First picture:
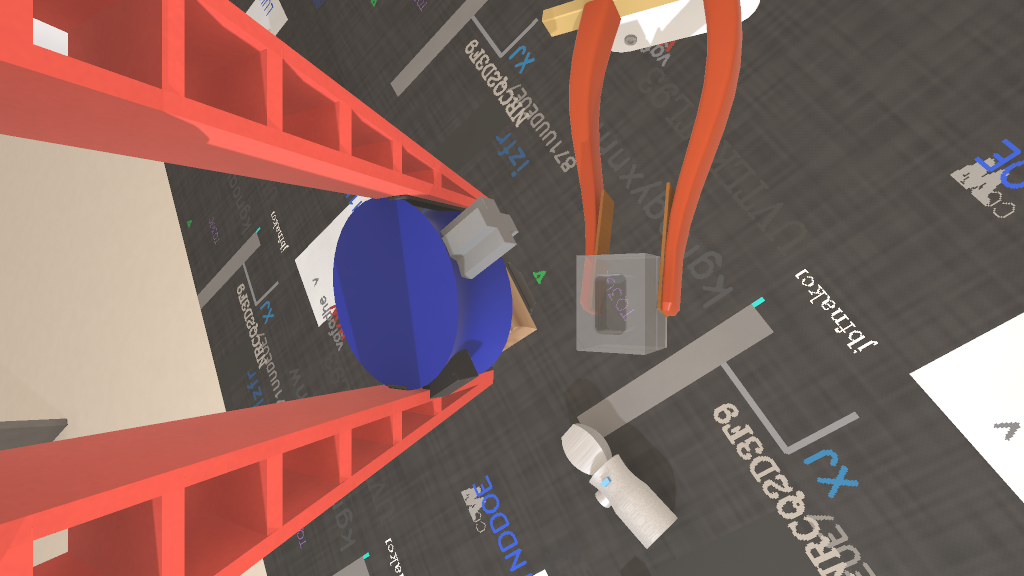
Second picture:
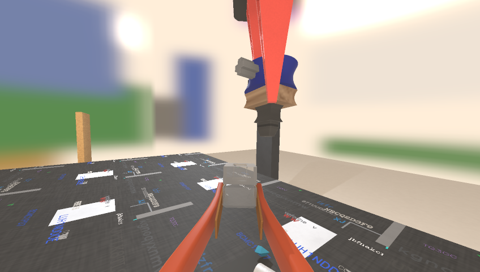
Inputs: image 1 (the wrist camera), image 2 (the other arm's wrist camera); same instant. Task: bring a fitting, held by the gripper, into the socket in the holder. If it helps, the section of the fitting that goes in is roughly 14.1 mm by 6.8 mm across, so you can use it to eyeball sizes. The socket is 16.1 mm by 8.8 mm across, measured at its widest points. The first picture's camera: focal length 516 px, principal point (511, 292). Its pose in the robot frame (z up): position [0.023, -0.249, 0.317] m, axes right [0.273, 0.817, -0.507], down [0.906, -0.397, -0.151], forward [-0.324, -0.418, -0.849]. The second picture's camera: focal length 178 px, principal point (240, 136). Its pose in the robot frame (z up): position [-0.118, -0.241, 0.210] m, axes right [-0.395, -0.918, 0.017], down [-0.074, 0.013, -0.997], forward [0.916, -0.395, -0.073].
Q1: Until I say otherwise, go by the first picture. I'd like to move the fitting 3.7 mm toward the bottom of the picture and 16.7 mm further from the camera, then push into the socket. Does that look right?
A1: Not yet. That move goes the wrong way. Swing the fitting's back end 2.5° nearer to the camera, pivoting on its tip. Twist it 30.8° clockwise, as seen from its back end. Move the fitting 3.7 mm toward the bottom of the picture and 16.7 mm nearer to the camera. Then push it straight in.
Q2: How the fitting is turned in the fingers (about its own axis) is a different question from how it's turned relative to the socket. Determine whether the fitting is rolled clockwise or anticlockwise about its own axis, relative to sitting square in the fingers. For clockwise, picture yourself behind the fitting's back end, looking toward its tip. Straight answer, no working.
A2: anticlockwise
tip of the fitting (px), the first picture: (521, 291)
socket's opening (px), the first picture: (609, 303)
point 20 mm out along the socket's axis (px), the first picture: (579, 305)
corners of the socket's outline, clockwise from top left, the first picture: (594, 274), (624, 273), (624, 333), (594, 332)
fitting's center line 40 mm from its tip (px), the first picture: (411, 291)
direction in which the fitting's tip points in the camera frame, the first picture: [0.55, 0.00, 0.83]
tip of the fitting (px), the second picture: (266, 136)
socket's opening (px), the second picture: (240, 164)
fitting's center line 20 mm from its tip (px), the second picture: (268, 106)
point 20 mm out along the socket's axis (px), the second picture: (240, 134)
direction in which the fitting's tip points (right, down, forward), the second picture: [-0.07, 0.99, -0.08]
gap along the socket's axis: 18.8 mm
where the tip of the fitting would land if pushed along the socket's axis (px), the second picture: (266, 165)
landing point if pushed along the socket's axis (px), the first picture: (554, 291)
